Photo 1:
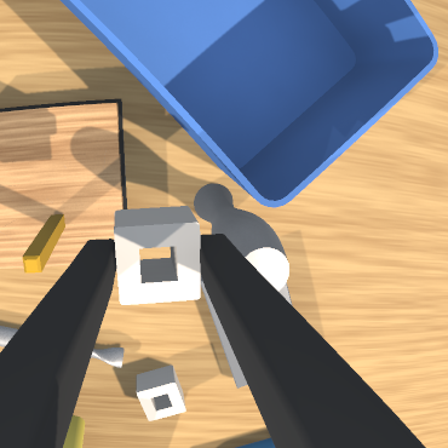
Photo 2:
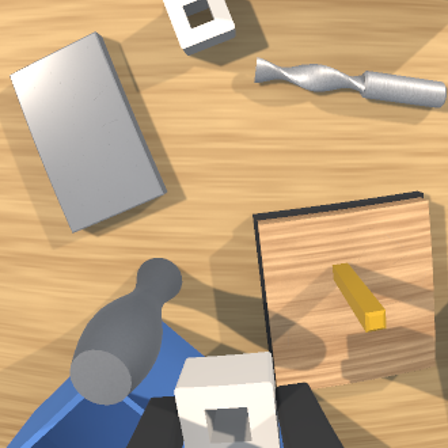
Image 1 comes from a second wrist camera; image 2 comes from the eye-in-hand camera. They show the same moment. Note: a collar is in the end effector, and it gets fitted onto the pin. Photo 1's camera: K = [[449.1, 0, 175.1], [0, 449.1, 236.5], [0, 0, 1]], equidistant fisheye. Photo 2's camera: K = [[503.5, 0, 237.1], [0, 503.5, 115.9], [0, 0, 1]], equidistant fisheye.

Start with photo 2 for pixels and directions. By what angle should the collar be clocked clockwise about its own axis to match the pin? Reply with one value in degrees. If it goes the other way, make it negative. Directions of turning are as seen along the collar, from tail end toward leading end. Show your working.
Across its leading end, its midline runs from (191, 394) to (275, 387)
Matched to the pin, that would run from (191, 394) to (275, 387)
So it's rolled about 0°
So: 0

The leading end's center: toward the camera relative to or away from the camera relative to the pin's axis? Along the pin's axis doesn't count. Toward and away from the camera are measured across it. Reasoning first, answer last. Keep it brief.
Photo 2: leading end at (232, 391), pin at (376, 322)
Photo 1: leading end at (153, 243), pin at (31, 265)
Let g be the gap along the axis, d the offset away from photo 2's camera, and s the offset to the right in photo 2
s ≈ -44.6 mm
In photo 2 it looks -5.2 mm out along the axis: 0.44 g + 0.85 d + 0.29 s = -5.2
In photo 1 it looks -25.5 mm out along the axis: 0.42 g - 0.64 d + 0.65 s = -25.5
Solving: g = 12.4 mm, d = 2.7 mm
So: away

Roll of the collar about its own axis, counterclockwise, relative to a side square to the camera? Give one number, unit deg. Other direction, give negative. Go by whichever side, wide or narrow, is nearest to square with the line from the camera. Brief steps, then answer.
Across its leading end, its midline runs from (191, 394) to (275, 387)
Square to the camera, that would run from (190, 385) to (275, 396)
So it's rolled about 13° counterclockwise
So: 13

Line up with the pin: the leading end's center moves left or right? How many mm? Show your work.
Leading end at (232, 391), pin at (376, 322)
Gap along the axis ≈ 12.5 mm
Pushed straight on, it lands at (233, 372)
Its miss has a component of 151.9 px left
Scale that way ≈ 3.41 px/mm
Offset = 151.9 / 3.41 = 44.5 mm
So: right, 44.5 mm
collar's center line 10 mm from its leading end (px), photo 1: (156, 254)
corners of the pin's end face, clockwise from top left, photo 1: (24, 260), (36, 259), (38, 270), (26, 271)
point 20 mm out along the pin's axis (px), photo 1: (18, 288)
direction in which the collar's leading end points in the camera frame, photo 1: [-0.12, -0.31, 0.94]
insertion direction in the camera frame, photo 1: [-0.08, -0.30, 0.95]
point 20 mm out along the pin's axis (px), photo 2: (395, 348)
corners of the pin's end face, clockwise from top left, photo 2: (369, 317), (383, 314), (383, 327), (369, 330)
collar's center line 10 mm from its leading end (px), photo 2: (230, 409)
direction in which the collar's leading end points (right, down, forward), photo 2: [0.05, 0.05, 1.00]
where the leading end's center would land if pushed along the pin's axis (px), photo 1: (152, 231)

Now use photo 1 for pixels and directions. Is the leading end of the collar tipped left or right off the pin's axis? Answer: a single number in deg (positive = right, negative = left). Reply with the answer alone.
-2

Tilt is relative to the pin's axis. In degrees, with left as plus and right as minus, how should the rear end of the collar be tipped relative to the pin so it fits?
+2°
